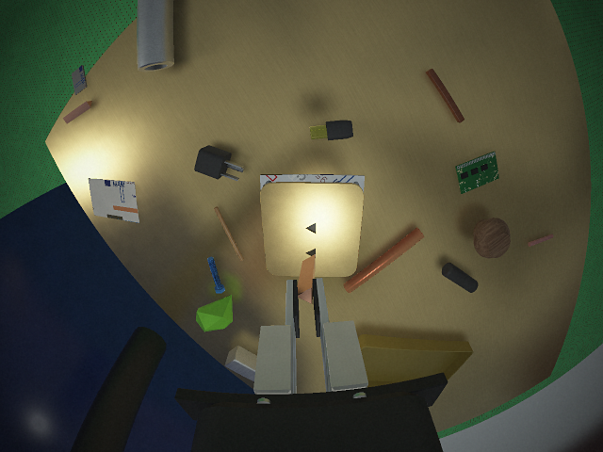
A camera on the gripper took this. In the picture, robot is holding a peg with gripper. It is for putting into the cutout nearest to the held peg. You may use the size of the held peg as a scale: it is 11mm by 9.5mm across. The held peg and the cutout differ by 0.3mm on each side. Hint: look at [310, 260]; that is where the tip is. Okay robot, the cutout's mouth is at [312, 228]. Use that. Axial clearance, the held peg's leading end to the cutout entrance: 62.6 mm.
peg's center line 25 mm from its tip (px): [309, 274]
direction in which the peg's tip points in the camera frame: [0.07, -0.26, 0.96]
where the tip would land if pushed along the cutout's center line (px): [312, 225]

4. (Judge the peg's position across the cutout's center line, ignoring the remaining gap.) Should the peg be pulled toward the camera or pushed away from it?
pushed

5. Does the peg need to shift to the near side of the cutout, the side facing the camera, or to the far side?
far

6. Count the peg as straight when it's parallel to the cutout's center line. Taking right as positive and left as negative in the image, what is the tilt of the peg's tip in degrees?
2°

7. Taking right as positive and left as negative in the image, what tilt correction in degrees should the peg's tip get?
-2°

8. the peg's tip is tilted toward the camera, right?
no
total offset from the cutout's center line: 3.3 mm
